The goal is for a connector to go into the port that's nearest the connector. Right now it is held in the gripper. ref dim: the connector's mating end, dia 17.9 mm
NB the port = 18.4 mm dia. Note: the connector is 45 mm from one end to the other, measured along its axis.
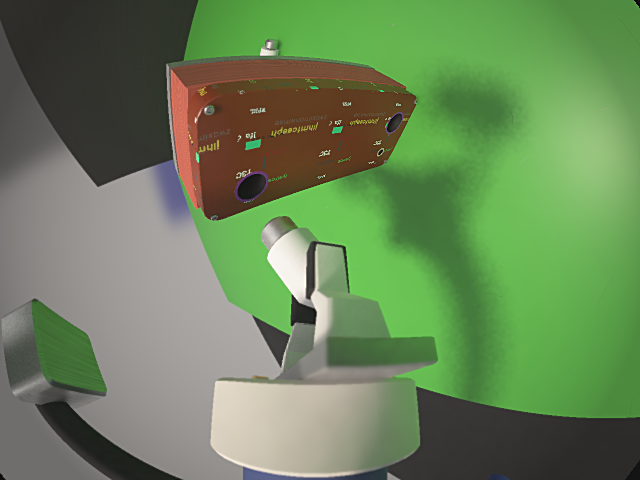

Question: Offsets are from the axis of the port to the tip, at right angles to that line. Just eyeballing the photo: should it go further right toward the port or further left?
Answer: It should go further right.
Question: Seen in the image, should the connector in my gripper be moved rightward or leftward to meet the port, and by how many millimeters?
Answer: Rightward, 3.3 mm
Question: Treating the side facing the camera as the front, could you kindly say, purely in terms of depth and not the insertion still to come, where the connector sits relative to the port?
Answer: In front of it
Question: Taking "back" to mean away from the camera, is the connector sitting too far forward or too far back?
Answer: too far forward
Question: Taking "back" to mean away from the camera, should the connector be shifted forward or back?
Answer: back
